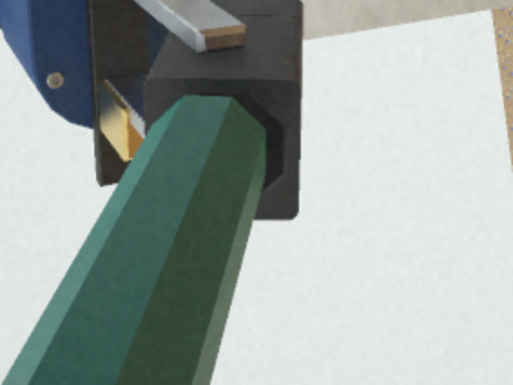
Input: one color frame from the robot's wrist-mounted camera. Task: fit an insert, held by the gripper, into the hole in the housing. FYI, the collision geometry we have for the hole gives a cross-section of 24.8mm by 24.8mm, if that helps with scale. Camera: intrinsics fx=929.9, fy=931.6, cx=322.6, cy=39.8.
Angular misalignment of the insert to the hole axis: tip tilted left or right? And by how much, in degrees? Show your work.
Tip at [209, 149]
50 mm back along its center line: [145, 302]
If it were straight, that would be at [171, 302]
The difference has a component of 24.4 px left
At about 7.25 px/mm, that's 24.4 / 7.25 = 3.4 mm
Its rear end leans asin(3.4 / 50) = 4° that way, so its tip points right
Answer: 4° right
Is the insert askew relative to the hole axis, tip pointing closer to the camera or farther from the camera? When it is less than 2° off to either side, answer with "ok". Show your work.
If it were straight, the insert would be seen about 26° from end-on
It's seen about 27° from end-on
Its rear end leans 27 - 26 = 1° farther from the camera, so its tip points closer to the camera
Answer: ok
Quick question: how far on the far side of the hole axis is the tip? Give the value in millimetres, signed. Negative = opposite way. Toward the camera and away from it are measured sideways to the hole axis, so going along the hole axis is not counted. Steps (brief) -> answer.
Tip at [209, 149], hole at [222, 151]
Gap along the axis ≈ 12.4 mm
Pushed straight in, it lands at [215, 123]
Its miss has a component of 25.9 px closer to the camera
Scale that way ≈ 4.51 px/mm
Offset = 25.9 / 4.51 = 5.7 mm
Answer: -5.7
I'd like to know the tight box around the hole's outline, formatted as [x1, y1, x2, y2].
[161, 94, 283, 205]
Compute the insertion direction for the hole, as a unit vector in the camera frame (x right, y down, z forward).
[-0.01, -0.31, 0.95]
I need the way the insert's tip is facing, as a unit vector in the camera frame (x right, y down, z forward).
[0.06, -0.32, 0.95]
